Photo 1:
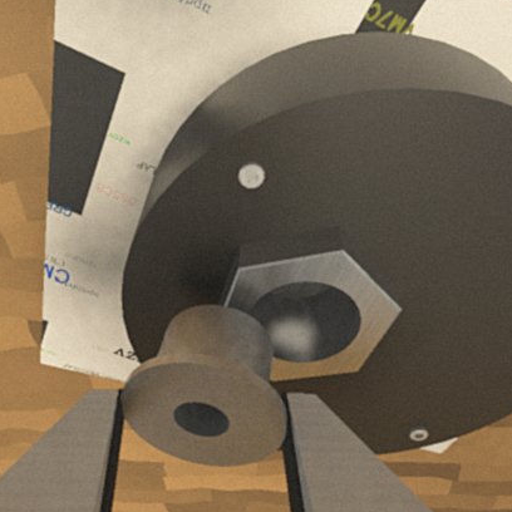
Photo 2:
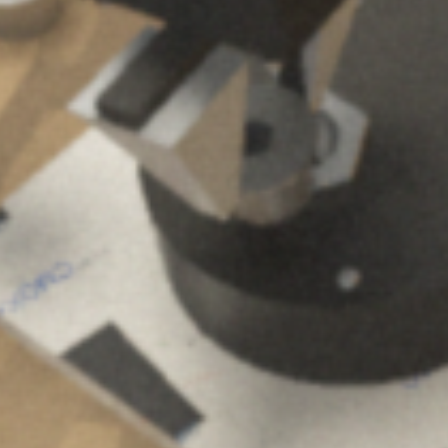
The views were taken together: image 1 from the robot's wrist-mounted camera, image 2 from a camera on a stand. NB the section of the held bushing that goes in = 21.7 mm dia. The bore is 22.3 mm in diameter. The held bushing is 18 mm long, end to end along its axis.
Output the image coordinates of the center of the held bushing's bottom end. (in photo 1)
(218, 345)
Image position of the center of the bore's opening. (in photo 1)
(303, 325)
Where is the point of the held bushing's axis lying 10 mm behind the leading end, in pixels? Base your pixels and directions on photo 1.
(209, 384)
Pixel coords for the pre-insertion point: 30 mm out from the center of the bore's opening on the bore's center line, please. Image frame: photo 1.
(314, 458)
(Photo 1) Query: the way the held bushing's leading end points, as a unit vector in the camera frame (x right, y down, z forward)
[0.19, -0.66, 0.72]
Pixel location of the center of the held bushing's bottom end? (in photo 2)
(267, 183)
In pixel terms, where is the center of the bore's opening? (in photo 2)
(292, 138)
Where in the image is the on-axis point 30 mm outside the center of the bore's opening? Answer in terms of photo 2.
(273, 51)
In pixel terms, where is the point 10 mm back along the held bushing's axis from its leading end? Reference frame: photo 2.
(259, 158)
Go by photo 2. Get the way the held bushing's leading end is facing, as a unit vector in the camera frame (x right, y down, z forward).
[0.10, 0.50, 0.86]
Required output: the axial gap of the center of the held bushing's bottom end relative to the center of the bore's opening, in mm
3.8
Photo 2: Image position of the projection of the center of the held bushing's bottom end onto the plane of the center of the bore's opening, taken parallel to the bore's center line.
(270, 193)
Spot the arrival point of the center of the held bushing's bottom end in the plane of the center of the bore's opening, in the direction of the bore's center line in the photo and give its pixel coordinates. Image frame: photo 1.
(220, 332)
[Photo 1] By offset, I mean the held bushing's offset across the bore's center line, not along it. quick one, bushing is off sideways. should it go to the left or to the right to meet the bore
to the right
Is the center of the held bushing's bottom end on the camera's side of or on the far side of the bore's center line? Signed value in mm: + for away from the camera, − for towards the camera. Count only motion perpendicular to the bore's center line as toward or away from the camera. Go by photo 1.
2.3
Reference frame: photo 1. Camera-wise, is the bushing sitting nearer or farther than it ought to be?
farther
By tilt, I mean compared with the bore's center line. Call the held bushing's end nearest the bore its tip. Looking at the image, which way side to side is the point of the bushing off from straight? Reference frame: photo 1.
Right
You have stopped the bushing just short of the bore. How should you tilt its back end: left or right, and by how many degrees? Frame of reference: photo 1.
Right, 6°
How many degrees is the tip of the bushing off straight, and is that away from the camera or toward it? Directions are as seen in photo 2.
5°, away from the camera
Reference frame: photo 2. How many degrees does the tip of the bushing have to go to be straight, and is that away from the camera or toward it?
5°, toward the camera
